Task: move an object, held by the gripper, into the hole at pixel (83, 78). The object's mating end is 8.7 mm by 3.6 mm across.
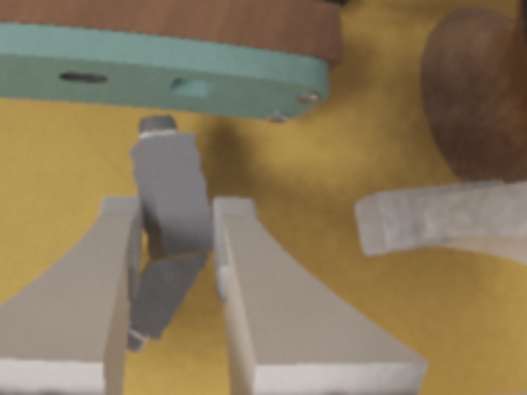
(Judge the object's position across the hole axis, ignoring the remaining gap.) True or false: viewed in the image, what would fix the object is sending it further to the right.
False
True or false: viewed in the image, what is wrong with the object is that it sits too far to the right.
True
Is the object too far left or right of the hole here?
right
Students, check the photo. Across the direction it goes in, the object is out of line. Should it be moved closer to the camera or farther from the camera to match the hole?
Closer
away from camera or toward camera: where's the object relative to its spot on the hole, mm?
away from camera, 4 mm
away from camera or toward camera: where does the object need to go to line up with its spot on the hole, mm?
toward camera, 4 mm
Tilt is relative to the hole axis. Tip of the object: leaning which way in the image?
Left
